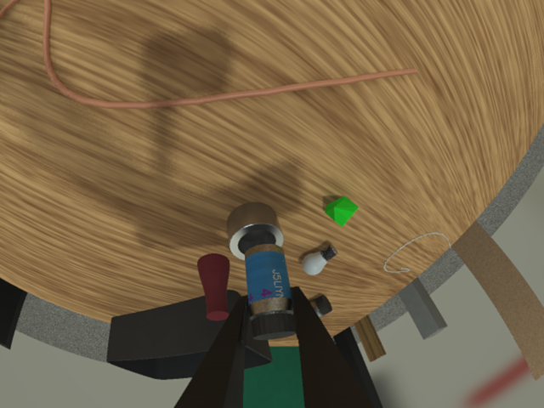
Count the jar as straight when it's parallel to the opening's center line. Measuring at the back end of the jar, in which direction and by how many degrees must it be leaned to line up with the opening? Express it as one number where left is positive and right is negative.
-6.0°
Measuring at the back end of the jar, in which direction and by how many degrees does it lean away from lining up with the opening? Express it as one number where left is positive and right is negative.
+6.0°
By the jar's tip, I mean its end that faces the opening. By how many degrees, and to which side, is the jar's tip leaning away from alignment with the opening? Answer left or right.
6.0 degrees, right
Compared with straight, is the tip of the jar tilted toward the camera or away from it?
The tip is tilted 9.4° toward the camera.
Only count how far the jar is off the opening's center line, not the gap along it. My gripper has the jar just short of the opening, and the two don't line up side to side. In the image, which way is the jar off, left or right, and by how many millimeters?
Right, 3.8 mm
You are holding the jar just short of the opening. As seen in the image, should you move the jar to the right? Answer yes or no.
No
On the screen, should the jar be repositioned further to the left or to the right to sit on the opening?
It should be repositioned further to the left.
